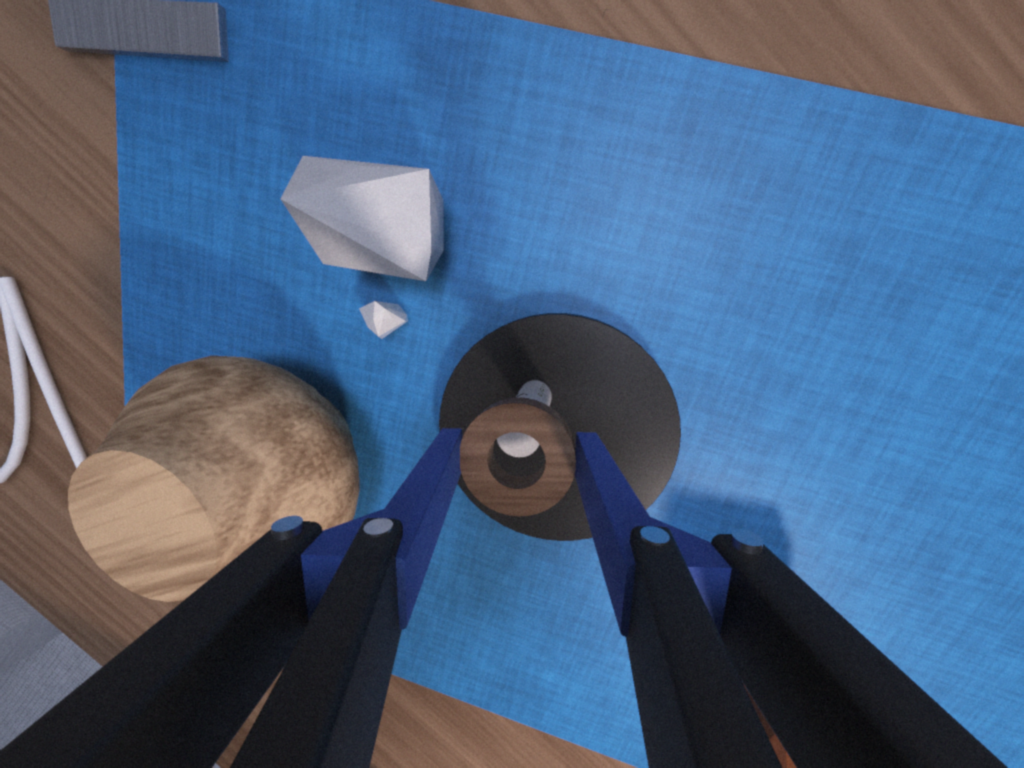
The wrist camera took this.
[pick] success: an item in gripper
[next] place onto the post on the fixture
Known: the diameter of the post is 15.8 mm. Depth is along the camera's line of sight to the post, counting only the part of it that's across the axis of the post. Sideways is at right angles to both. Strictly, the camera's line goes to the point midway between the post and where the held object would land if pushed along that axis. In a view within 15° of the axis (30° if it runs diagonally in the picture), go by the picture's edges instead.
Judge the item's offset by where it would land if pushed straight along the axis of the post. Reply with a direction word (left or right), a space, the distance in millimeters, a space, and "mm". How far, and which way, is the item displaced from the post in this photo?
right 2.4 mm

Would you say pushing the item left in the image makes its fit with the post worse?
No

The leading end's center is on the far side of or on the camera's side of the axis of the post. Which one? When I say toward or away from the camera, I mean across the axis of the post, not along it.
Camera's side

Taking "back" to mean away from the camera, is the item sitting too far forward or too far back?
too far forward

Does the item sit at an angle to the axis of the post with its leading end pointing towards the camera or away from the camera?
Away

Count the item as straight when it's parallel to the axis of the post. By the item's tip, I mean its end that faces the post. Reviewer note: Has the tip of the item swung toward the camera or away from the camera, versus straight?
The tip has swung 5.6° away from the camera.

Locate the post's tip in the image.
[518, 436]

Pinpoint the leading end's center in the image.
[520, 450]

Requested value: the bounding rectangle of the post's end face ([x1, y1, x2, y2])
[496, 415, 540, 457]

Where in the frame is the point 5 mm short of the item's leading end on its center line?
[518, 455]

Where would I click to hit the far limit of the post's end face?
[510, 455]

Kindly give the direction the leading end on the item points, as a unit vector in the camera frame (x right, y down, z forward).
[0.13, -0.15, 0.98]

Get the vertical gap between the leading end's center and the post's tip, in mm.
12.6 mm

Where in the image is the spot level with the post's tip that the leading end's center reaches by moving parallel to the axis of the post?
[525, 436]

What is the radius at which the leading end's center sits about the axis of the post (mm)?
2.7 mm
